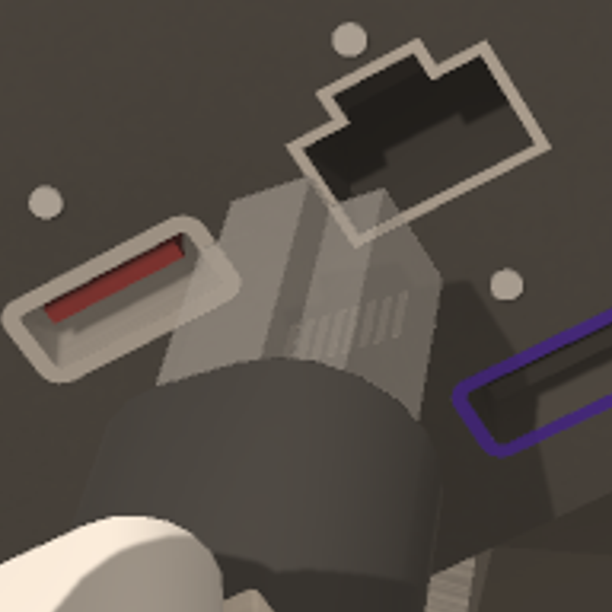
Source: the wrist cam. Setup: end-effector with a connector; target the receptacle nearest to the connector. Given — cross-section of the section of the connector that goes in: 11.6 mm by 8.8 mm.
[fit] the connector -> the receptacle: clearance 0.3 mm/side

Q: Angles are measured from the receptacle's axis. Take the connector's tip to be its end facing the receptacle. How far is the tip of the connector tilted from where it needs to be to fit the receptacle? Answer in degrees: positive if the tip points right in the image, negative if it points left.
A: +15°
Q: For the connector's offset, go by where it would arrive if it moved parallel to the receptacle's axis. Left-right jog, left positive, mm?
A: -7 mm
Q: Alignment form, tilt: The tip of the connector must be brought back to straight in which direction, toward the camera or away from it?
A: The tip must be brought back 5° away from the camera.
